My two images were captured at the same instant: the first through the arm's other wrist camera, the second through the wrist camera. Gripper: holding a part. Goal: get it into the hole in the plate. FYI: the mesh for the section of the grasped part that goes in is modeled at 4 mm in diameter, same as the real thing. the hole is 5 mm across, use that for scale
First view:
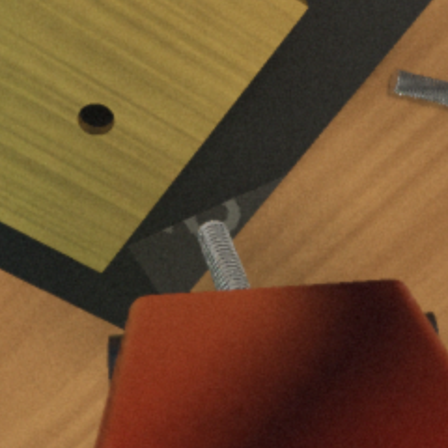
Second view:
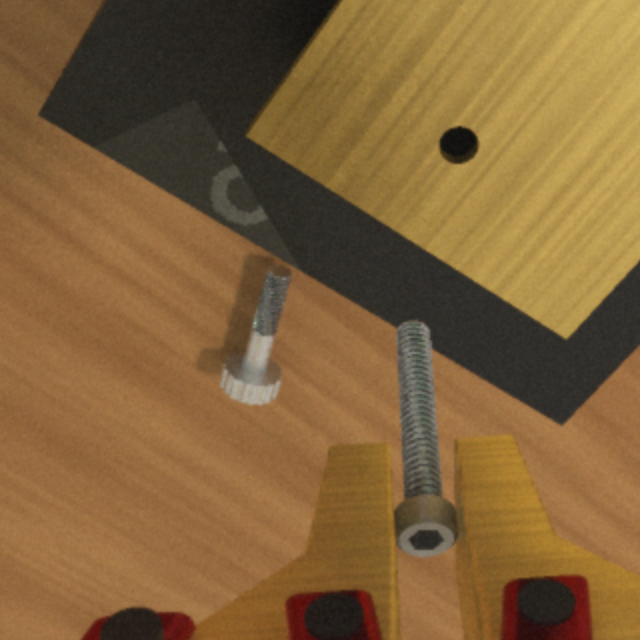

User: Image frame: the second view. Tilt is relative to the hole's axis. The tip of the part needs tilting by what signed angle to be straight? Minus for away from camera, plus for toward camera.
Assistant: -10°
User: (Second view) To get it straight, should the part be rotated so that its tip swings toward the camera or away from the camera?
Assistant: Away from the camera
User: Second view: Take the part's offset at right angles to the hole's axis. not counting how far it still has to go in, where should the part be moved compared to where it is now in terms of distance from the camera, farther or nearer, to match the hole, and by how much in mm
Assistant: nearer, 14.0 mm
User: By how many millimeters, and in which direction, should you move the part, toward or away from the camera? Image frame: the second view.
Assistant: 14.0 mm toward the camera
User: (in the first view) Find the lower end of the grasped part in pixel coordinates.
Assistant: [212, 232]
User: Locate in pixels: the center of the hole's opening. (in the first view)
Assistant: [96, 119]
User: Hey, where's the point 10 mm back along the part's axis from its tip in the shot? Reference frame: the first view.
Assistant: [229, 278]
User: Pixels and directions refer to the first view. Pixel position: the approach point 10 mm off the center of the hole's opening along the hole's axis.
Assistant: [90, 156]
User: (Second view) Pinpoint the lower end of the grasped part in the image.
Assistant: [412, 332]
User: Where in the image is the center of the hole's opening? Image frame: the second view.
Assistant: [458, 145]
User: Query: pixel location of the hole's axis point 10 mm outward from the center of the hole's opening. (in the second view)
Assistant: [466, 179]
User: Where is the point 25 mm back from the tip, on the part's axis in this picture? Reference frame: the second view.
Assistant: [423, 502]
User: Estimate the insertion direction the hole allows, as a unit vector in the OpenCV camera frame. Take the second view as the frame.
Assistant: [-0.10, -0.54, 0.84]
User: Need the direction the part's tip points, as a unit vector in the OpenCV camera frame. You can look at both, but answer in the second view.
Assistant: [-0.08, -0.68, 0.73]
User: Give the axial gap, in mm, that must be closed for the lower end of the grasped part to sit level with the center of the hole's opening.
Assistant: 18.7 mm
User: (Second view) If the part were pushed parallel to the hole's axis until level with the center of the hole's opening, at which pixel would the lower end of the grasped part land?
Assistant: [405, 255]
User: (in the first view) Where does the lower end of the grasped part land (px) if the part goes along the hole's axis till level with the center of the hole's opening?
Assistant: [209, 157]
